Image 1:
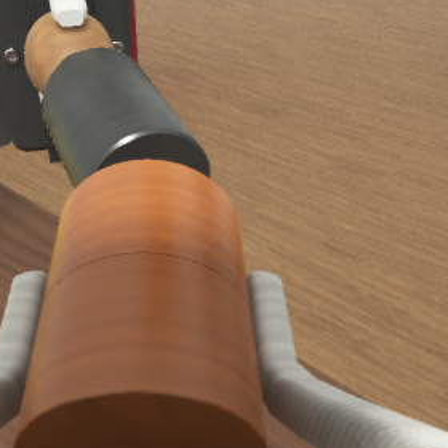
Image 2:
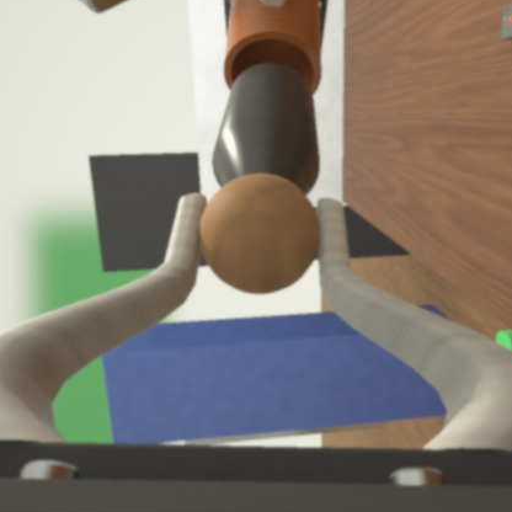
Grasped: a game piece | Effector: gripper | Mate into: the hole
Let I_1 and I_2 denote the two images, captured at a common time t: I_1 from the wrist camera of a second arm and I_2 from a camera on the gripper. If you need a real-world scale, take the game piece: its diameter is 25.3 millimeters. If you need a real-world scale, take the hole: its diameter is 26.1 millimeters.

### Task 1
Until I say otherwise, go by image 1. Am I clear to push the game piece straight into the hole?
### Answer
No. Swing the game piece's back end 20.6° right, pivoting on its leading end. Then slide it straight in.
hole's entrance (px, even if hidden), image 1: (149, 238)
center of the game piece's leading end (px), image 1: (149, 193)
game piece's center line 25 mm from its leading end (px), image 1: (111, 127)
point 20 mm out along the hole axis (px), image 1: (152, 172)
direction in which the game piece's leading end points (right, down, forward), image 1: [0.35, 0.69, -0.63]
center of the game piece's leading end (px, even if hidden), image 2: (271, 105)
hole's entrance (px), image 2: (272, 75)
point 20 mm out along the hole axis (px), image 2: (270, 122)
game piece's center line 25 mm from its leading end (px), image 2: (268, 145)
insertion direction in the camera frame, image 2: [0.02, -0.86, 0.52]
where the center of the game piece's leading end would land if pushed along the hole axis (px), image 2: (272, 74)
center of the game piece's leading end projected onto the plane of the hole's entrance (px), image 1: (148, 238)
